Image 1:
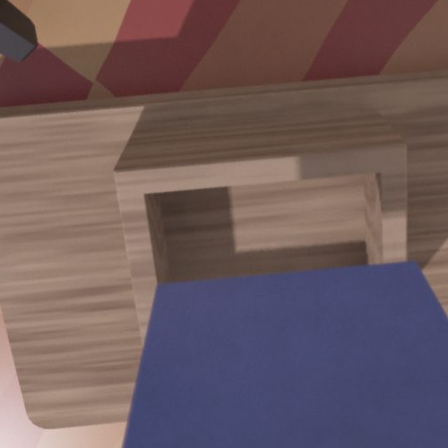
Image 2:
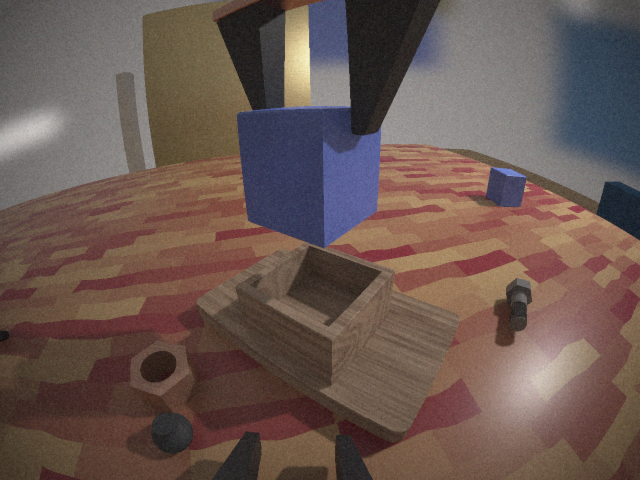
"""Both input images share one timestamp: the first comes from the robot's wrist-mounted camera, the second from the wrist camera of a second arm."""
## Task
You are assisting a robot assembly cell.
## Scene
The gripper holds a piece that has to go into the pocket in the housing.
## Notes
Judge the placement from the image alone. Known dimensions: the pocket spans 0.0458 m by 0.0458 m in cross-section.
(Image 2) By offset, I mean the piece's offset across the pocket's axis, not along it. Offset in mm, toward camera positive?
-2 mm
